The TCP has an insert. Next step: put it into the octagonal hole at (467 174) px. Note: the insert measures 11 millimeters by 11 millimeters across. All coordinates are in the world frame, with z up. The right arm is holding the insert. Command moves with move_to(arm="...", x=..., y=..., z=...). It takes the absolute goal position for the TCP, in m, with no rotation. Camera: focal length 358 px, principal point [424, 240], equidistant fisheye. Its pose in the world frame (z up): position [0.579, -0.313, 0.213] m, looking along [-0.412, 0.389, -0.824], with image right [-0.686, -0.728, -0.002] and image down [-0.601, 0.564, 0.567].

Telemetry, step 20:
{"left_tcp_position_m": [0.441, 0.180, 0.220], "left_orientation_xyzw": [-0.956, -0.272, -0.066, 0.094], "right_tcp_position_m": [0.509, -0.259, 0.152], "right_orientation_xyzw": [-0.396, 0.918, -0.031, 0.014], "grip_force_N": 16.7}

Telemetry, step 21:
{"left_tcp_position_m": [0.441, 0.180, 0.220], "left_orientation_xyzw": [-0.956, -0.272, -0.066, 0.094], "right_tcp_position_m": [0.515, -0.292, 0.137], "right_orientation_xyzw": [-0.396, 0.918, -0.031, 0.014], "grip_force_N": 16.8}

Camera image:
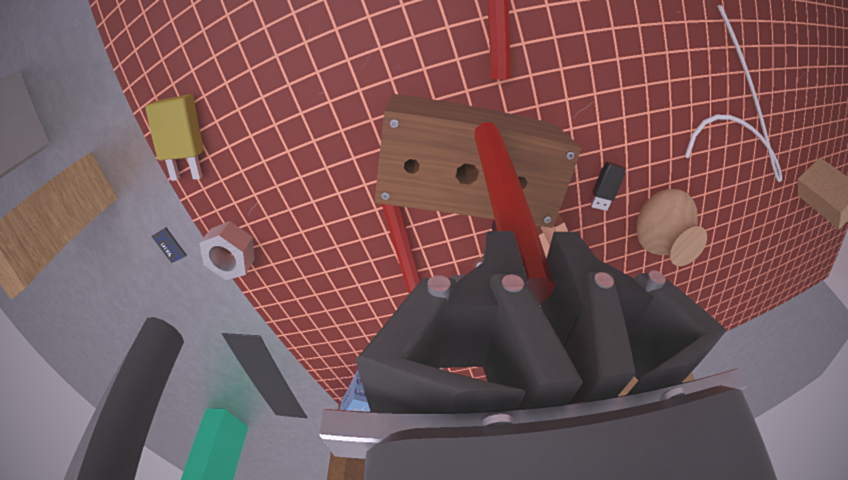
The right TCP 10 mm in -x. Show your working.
Now at [0.515, -0.292, 0.137]
Move by [-0.010, 0.000, 0.000]
x: 0.515 - 0.010 = 0.505
y: -0.292 + 0.000 = -0.292
z: 0.137 + 0.000 = 0.137
Answer: move_to(arm="right", x=0.505, y=-0.292, z=0.137)
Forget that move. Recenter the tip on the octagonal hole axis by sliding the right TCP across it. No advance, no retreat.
move_to(arm="right", x=0.499, y=-0.269, z=0.137)
